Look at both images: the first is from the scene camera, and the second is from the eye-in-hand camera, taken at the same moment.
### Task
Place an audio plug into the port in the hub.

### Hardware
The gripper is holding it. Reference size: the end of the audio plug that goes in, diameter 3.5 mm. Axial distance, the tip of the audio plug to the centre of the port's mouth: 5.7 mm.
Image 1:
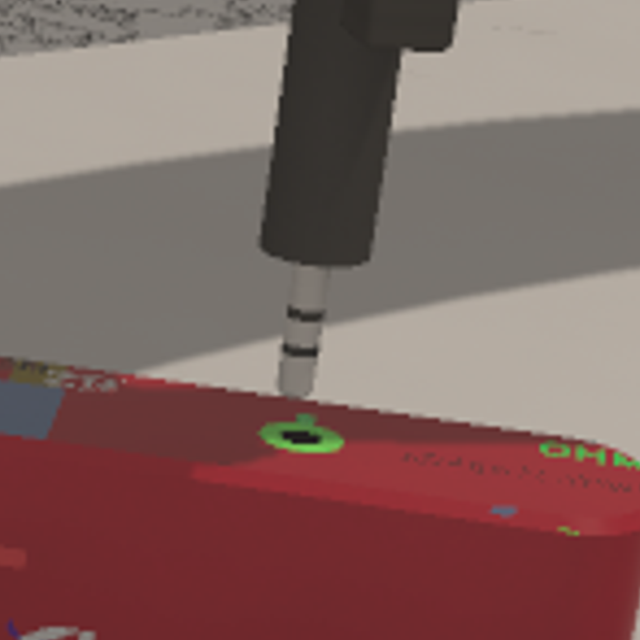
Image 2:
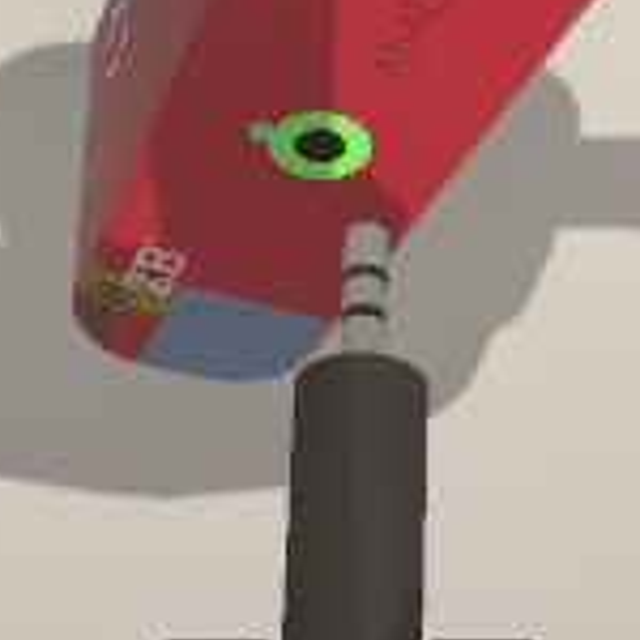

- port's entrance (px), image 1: (301, 437)
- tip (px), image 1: (293, 394)
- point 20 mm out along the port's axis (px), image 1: (332, 236)
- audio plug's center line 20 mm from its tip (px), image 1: (324, 187)
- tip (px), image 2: (367, 231)
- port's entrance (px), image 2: (320, 145)
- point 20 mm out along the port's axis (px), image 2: (314, 370)
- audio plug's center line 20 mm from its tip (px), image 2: (358, 457)
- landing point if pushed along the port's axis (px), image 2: (367, 170)
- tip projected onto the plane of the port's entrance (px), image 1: (284, 452)
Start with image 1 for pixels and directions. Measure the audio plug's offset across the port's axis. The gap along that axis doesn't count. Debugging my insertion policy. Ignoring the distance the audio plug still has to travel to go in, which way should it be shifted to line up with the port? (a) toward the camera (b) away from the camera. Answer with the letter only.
b
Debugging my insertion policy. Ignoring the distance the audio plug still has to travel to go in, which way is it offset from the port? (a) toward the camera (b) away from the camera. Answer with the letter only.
a
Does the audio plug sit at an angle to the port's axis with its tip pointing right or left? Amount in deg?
0°
